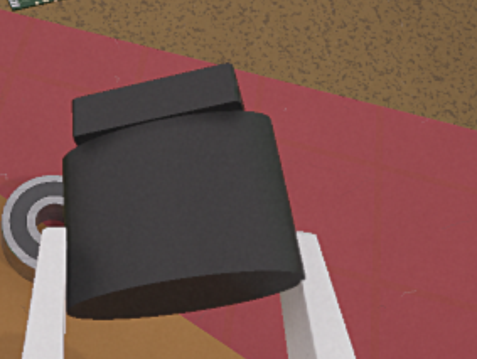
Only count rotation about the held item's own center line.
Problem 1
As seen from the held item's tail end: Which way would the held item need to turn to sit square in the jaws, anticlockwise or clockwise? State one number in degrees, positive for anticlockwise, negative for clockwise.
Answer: -19
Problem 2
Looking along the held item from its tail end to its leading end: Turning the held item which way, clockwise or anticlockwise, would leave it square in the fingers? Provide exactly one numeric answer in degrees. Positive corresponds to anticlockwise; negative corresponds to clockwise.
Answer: -19
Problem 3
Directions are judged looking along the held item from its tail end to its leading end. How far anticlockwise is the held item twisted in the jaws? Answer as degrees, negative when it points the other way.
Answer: +19
